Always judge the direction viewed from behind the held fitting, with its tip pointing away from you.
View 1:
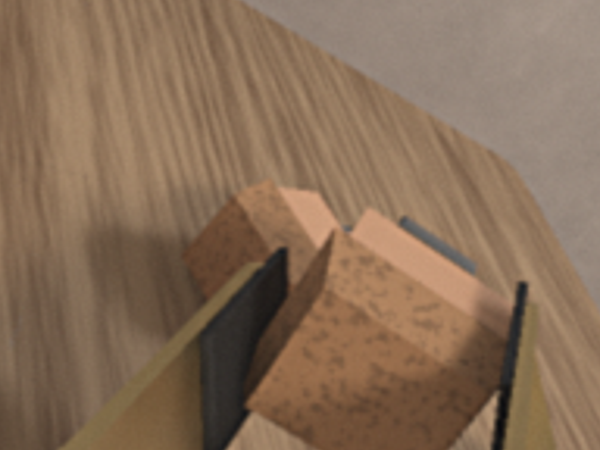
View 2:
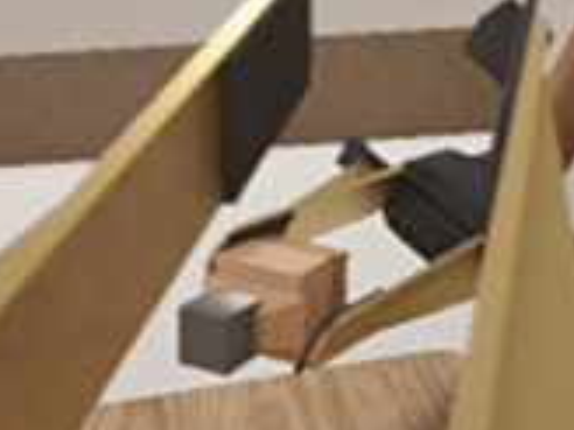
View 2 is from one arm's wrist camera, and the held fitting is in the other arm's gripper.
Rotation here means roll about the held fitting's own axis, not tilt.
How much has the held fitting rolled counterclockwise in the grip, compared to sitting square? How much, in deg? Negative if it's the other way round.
-28
